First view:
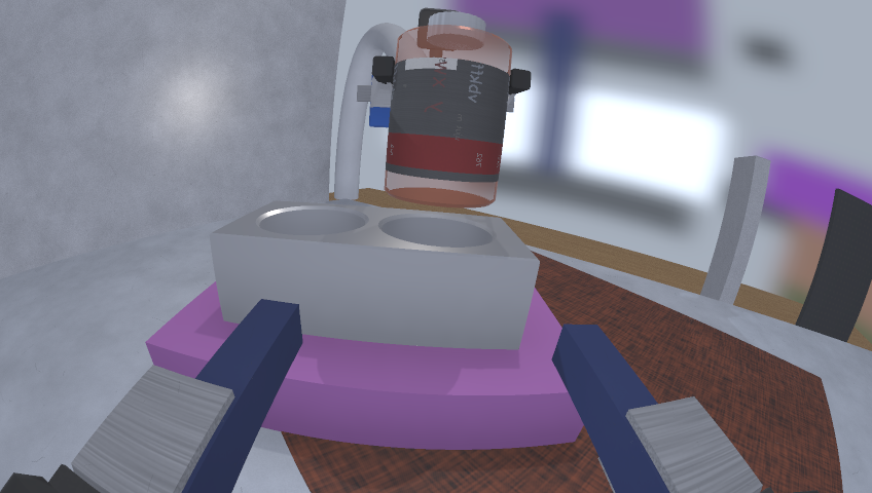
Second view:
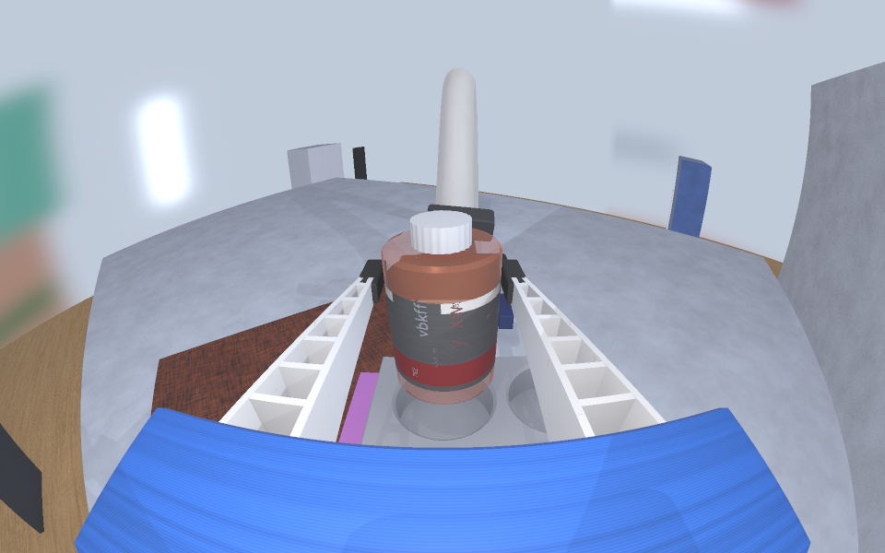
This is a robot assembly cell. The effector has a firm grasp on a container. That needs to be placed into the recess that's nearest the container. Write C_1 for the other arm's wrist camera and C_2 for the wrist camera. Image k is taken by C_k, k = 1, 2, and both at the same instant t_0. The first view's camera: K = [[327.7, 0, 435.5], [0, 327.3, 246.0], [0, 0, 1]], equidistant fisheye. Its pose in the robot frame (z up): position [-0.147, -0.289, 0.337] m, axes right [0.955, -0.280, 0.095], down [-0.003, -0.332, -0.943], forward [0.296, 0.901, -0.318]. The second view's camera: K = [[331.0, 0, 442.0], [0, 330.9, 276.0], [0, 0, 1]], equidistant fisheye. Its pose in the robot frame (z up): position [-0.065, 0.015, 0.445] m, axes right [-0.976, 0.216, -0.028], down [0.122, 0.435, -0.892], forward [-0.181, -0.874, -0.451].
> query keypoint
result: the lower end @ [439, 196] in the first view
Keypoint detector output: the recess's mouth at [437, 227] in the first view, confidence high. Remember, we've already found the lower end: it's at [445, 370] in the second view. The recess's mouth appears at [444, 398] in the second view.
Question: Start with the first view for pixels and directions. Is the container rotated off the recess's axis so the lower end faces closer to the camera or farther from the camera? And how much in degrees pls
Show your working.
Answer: If it were straight, the container would be seen about 80° from end-on
It's seen about 80° from end-on
Its tail end leans 80 - 80 = 0°
=> 0°
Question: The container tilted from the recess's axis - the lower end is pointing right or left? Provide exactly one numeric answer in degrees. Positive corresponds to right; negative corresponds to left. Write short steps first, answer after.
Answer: Lower end at [439, 196]
50 mm back along its center line: [449, 100]
If it were straight, that would be at [449, 100]
The difference has a component of 0.1 px right
At about 2.0 px/mm, that's 0.1 / 2.0 = 0.0 mm
Its tail end leans asin(0.0 / 50) = 0° that way
=> 0
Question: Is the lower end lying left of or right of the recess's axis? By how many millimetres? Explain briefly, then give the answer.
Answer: Lower end at [439, 196], recess at [437, 227]
Gap along the axis ≈ 18.5 mm
Pushed straight in, it lands at [436, 230]
Its miss has a component of 1.2 px left
Scale that way ≈ 1.84 px/mm
Offset = 1.2 / 1.84 = 0.7 mm
=> Left, 0.7 mm
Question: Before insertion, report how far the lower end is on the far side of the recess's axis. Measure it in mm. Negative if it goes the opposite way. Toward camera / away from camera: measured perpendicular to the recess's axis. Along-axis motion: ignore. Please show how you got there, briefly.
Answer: The first view: lower end at [439, 196], recess at [437, 227]
The second view: lower end at [445, 370], recess at [444, 398]
Let g be the gap along the axis, d the offset away from the first view's camera, and s the offset to the right in the first view
s ≈ -0.7 mm
In the first view it looks 16.4 mm out along the axis: 0.96 g + 0.26 d = 16.4
In the second view it looks 16.6 mm out along the axis: 0.67 g - 0.74 d + 0.09 s = 16.6
Solving: g = 18.6 mm, d = -5.7 mm
=> -5.7
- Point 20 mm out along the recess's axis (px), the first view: [441, 191]
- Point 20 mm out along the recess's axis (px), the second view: [443, 375]
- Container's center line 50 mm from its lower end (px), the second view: [443, 299]
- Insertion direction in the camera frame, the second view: [0.03, 0.89, 0.45]
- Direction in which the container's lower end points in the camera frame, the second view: [0.03, 0.89, 0.45]
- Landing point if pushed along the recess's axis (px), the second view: [446, 391]
